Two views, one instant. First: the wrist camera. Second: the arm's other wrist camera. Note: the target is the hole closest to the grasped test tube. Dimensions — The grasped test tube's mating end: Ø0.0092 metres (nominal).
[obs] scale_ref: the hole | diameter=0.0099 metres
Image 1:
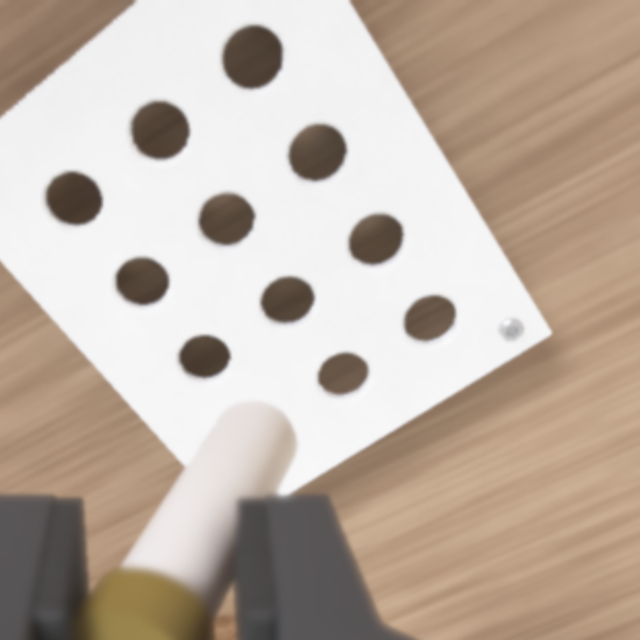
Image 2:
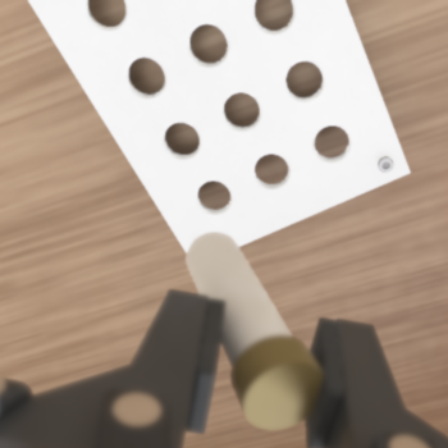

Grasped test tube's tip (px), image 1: (258, 434)
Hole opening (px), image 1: (227, 222)
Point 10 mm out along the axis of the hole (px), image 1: (229, 242)
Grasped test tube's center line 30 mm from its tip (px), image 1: (157, 610)
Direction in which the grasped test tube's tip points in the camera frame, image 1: [0.34, -0.54, 0.77]
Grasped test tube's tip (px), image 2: (211, 253)
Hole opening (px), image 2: (241, 111)
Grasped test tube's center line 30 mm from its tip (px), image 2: (267, 362)
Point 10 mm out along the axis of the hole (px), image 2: (239, 122)
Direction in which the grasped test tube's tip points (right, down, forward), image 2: [-0.34, -0.55, 0.76]
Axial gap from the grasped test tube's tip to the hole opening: 76.4 mm
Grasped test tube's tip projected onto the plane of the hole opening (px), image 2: (236, 120)
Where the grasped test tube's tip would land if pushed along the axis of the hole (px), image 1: (233, 206)
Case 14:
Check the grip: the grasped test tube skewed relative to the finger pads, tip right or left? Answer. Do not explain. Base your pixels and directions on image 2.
Left
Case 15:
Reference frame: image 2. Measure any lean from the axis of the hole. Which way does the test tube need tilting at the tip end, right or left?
Right
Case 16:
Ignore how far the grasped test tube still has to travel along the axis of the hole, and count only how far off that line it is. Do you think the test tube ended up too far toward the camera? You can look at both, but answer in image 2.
No
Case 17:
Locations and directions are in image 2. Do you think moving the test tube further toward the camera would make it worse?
No
